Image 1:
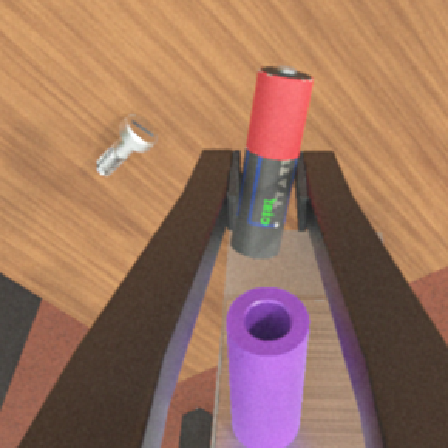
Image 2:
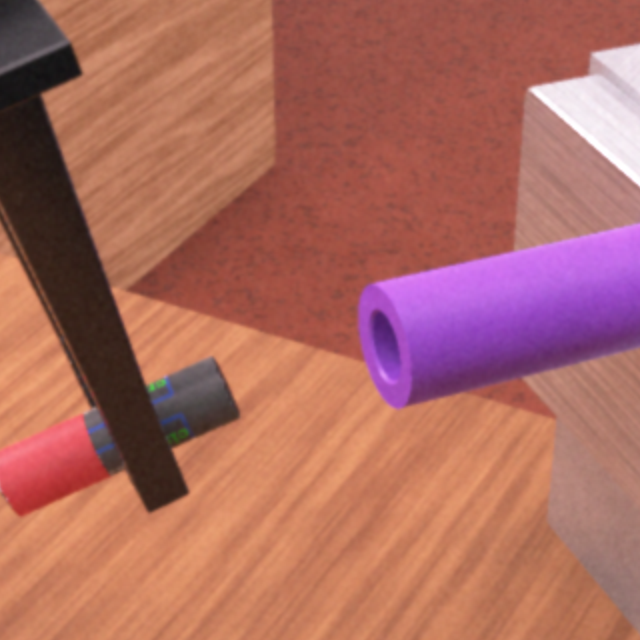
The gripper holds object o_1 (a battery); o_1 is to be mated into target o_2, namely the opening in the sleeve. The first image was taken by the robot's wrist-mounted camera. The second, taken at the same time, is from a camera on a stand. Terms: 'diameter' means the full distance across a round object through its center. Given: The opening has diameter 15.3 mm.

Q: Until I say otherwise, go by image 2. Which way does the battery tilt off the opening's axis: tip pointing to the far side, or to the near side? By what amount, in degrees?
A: 19° to the near side
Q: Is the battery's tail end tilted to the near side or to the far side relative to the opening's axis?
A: Far side
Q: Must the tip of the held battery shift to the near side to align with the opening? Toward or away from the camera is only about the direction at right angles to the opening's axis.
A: No
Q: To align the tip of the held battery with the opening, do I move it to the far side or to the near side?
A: Far side
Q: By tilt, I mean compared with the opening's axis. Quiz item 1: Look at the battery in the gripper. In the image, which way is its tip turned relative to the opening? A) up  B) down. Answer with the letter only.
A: A
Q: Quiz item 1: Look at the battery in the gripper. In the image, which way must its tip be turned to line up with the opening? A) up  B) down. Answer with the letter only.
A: B
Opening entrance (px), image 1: [267, 319]
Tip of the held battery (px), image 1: [254, 247]
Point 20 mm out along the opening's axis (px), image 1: [268, 280]
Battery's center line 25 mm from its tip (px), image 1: [269, 165]
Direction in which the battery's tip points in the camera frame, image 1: [-0.16, 0.92, 0.36]
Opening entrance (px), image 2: [384, 346]
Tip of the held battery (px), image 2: [227, 386]
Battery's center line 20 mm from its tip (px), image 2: [138, 426]
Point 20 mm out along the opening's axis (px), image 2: [298, 367]
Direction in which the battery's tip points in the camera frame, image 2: [0.91, -0.41, 0.00]
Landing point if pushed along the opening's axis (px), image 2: [392, 346]
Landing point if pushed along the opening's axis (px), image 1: [254, 326]
